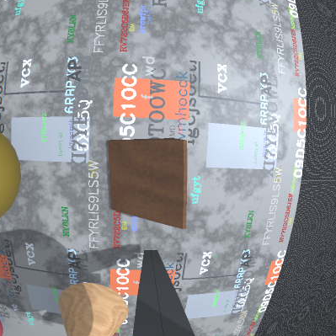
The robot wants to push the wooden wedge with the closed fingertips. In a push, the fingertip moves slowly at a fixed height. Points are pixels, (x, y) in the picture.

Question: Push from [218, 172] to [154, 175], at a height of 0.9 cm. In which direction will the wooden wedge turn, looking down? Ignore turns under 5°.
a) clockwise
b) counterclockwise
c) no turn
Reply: c
